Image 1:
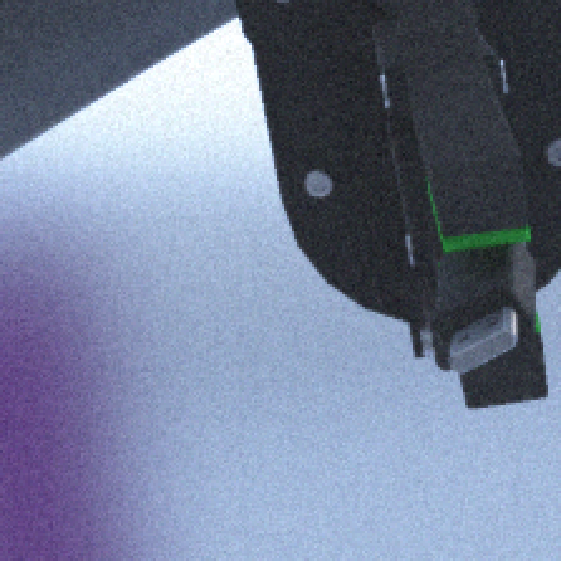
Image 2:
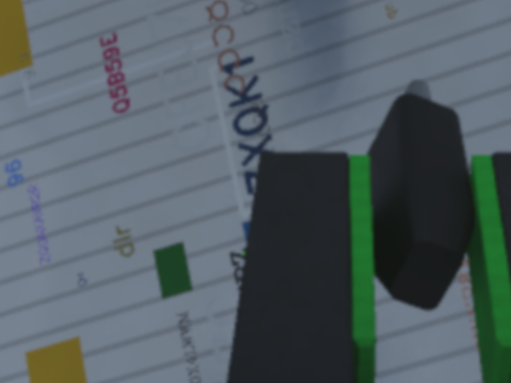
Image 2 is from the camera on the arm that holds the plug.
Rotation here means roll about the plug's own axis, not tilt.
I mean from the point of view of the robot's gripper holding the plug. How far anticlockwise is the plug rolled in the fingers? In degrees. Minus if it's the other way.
-23.4

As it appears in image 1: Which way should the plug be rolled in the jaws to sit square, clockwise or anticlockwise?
Clockwise

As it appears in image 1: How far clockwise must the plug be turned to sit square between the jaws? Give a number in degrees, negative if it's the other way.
23.4
